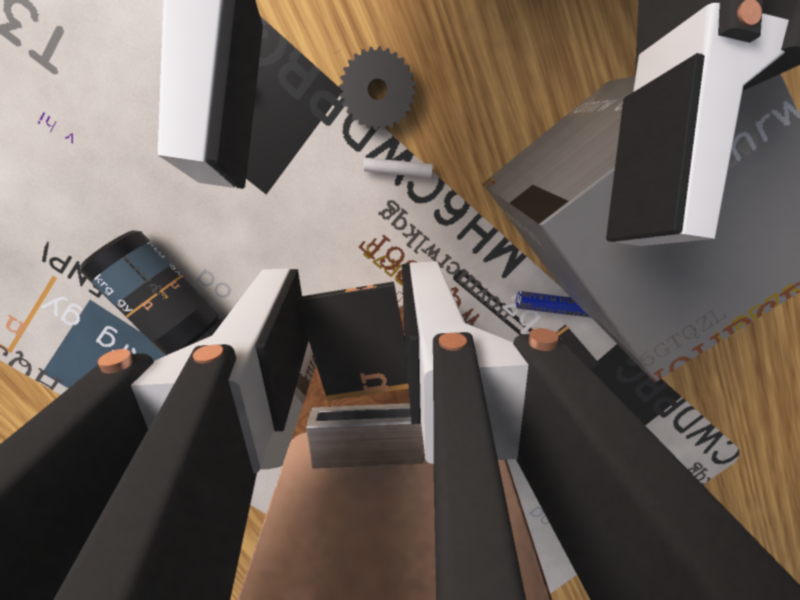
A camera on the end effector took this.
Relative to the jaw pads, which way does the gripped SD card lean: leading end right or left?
right

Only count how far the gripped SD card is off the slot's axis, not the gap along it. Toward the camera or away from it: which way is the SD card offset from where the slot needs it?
Away

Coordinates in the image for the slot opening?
(365, 414)

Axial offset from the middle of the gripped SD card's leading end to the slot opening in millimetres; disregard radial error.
4 mm

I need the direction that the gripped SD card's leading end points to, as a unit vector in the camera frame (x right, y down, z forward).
[0.16, 0.88, 0.45]

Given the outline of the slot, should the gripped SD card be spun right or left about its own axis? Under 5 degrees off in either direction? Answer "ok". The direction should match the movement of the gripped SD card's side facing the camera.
ok

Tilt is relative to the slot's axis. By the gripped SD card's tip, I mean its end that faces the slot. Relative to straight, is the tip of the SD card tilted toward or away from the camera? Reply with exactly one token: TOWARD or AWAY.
AWAY

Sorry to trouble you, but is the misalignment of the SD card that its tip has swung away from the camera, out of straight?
Yes

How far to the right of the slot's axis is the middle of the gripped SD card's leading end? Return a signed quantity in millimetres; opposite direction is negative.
2

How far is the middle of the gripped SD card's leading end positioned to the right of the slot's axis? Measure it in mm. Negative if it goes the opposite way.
2

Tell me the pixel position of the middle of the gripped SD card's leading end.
(370, 392)

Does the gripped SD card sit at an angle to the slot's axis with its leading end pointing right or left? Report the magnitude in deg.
right, 7 degrees

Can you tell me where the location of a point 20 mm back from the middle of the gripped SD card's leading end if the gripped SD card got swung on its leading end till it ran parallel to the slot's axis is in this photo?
(364, 327)

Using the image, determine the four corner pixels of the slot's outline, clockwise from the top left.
(318, 411), (412, 407), (412, 416), (316, 420)

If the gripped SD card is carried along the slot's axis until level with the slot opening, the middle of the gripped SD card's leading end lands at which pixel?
(371, 404)
